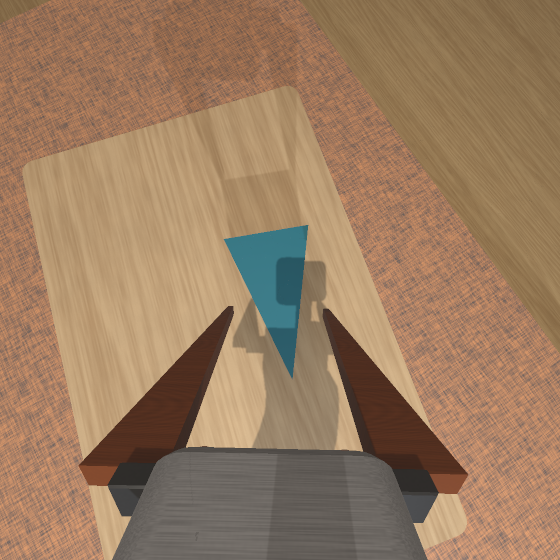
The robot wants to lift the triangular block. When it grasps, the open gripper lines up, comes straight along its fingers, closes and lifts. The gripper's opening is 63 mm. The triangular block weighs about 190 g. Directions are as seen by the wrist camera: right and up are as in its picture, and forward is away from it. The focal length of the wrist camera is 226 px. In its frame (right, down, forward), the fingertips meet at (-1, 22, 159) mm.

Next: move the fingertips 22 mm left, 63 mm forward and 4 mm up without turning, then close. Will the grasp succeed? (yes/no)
no
